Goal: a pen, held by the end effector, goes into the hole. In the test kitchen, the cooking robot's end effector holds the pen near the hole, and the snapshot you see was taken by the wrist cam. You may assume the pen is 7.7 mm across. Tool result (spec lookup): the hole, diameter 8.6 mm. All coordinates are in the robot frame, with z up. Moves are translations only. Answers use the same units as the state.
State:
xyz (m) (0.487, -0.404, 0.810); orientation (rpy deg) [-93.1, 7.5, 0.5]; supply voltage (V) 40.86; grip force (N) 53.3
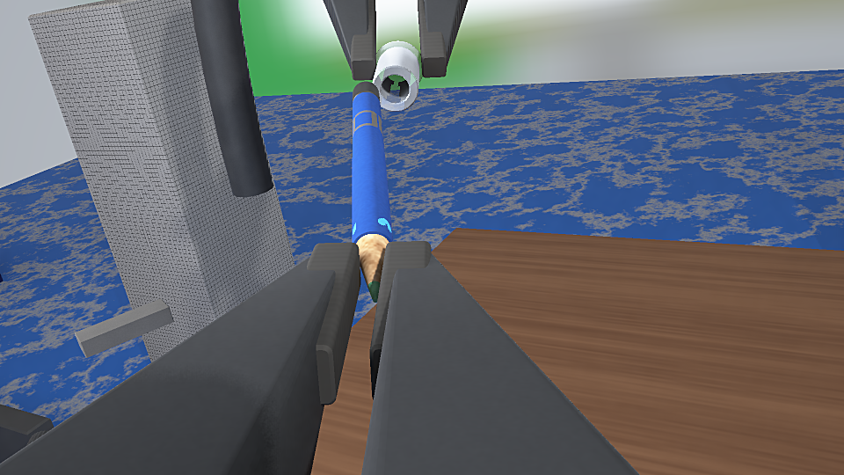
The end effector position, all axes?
(0.487, -0.404, 0.810)
